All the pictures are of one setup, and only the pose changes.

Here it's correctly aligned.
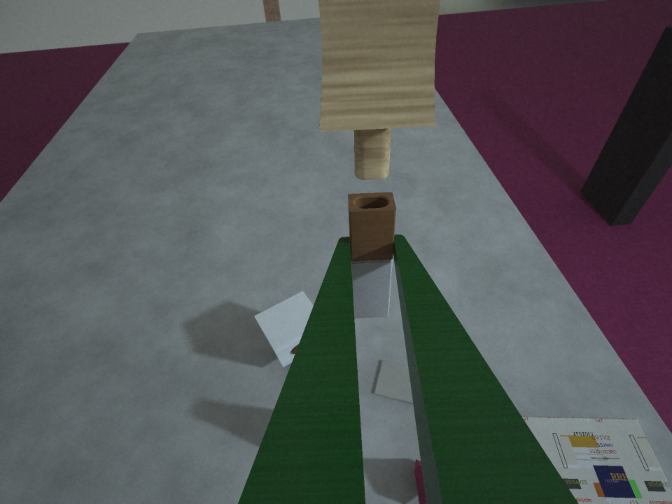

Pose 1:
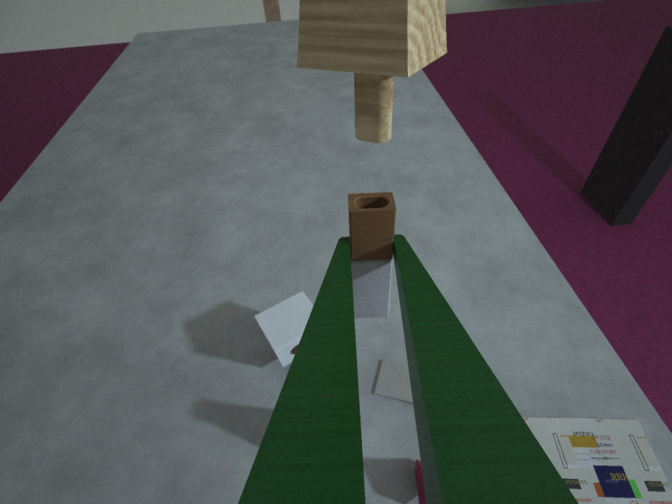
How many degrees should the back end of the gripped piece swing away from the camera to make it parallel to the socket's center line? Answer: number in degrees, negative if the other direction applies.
-3
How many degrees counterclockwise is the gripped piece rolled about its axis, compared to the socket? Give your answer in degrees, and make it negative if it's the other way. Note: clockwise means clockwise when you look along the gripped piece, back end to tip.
-31
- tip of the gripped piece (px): [372, 138]
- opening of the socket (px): [371, 201]
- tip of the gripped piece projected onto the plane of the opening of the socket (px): [371, 204]

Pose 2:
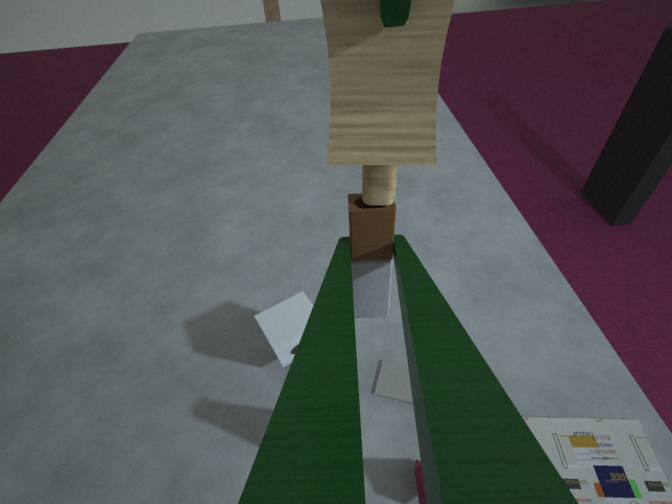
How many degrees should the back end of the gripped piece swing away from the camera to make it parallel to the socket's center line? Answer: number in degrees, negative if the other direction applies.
1
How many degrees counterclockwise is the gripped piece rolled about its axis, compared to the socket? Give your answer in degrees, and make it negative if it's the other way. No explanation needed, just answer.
-5
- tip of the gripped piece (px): [378, 200]
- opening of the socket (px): [371, 201]
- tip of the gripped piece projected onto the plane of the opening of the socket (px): [378, 201]

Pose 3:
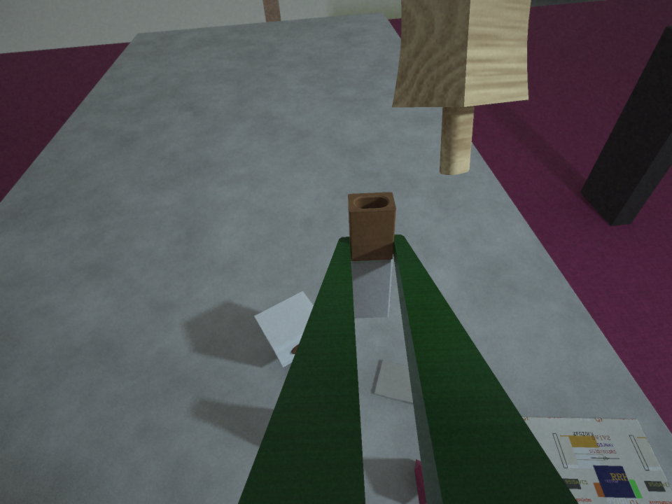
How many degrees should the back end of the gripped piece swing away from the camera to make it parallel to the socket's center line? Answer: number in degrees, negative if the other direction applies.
-17
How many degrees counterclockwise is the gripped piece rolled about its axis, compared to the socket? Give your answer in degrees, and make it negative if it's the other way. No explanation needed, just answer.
35
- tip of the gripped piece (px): [454, 172]
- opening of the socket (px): [371, 201]
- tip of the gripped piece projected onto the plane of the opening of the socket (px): [450, 194]

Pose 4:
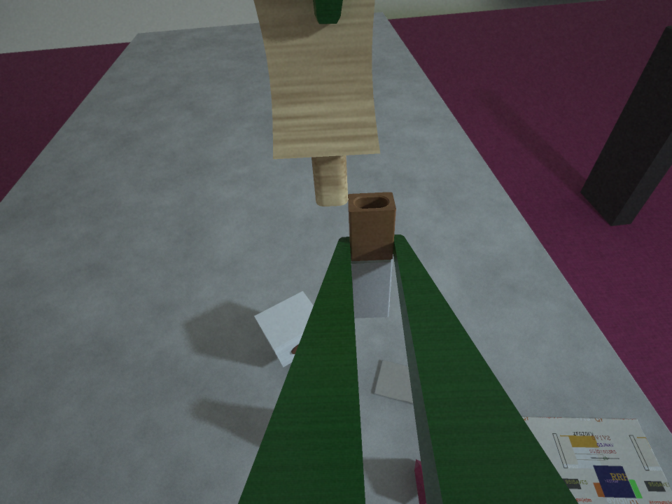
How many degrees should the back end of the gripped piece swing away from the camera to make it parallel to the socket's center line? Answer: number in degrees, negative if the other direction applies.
-7
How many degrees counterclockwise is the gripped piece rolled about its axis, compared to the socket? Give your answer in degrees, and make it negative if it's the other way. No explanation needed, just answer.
-1
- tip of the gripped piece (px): [332, 202]
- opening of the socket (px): [371, 201]
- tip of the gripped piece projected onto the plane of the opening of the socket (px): [332, 203]
